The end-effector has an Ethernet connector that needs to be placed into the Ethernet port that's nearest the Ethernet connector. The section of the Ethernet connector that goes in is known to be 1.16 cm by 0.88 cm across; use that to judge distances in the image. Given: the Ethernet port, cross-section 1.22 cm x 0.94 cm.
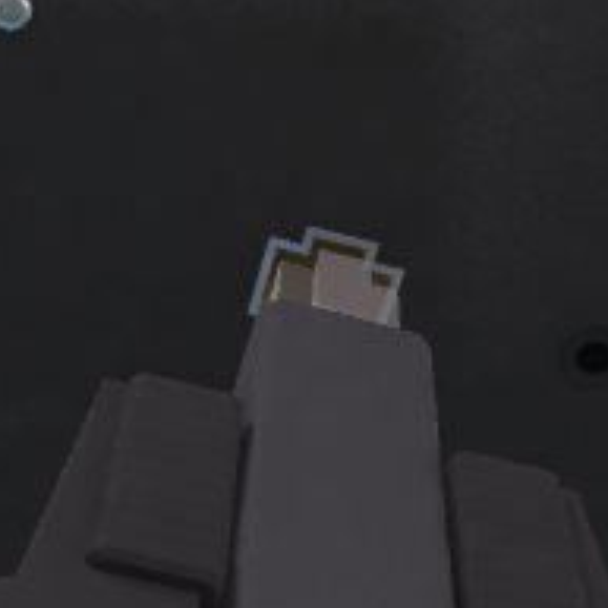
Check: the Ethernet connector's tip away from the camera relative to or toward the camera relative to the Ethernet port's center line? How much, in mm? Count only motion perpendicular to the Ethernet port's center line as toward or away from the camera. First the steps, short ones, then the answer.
Tip at (330, 304), Ethernet port at (325, 291)
Gap along the axis ≈ 6.7 mm
Pushed straight in, it lands at (330, 270)
Its miss has a component of 21.7 px toward the camera
Scale that way ≈ 8.68 px/mm
Offset = 21.7 / 8.68 = 2.5 mm
Answer: 2.5 mm toward
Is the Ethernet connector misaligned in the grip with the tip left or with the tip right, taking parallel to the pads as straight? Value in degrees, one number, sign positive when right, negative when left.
1
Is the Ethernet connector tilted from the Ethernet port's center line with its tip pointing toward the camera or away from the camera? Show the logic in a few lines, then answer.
Tip at (330, 304)
30 mm back along its center line: (323, 485)
If it were straight, that would be at (326, 500)
The difference has a component of 14.3 px toward the camera
At about 10.64 px/mm, that's 14.3 / 10.64 = 1.3 mm
Its back end leans asin(1.3 / 30) = 2° that way, so its tip points away from the camera
Answer: away
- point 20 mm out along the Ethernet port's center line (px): (323, 404)
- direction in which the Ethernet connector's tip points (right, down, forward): [0.01, -0.31, 0.95]
